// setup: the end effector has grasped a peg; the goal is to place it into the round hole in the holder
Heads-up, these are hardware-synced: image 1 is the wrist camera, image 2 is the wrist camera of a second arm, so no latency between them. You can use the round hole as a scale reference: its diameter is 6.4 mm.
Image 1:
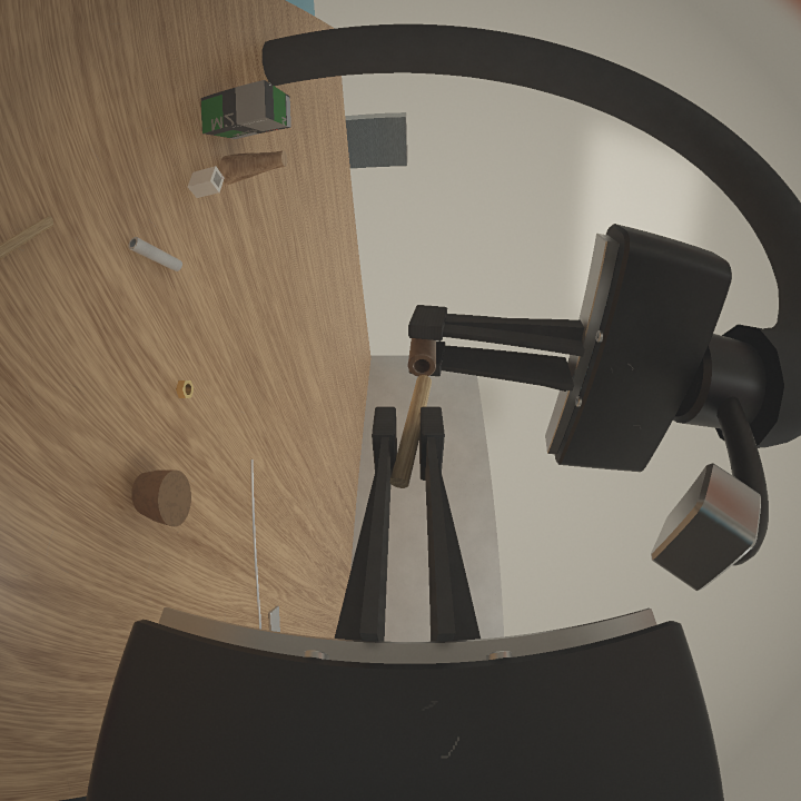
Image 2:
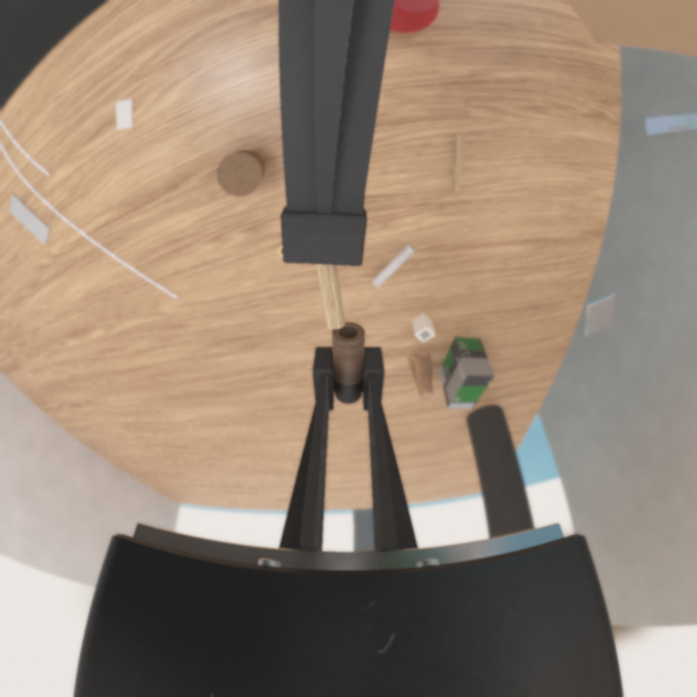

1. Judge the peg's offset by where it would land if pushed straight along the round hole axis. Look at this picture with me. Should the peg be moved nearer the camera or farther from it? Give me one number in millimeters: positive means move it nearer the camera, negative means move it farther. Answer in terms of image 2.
-1.1 mm
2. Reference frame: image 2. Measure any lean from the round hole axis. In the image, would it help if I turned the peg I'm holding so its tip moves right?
No
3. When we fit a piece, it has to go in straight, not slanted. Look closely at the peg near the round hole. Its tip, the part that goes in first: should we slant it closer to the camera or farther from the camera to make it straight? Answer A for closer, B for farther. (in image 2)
B
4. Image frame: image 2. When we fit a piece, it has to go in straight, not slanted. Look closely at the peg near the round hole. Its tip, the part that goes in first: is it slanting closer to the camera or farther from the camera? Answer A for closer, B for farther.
A
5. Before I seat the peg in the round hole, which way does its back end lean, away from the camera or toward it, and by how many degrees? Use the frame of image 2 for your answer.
Away from the camera, by 7 degrees.
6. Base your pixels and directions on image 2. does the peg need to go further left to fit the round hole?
no
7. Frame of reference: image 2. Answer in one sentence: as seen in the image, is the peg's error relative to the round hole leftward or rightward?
Its error is leftward.
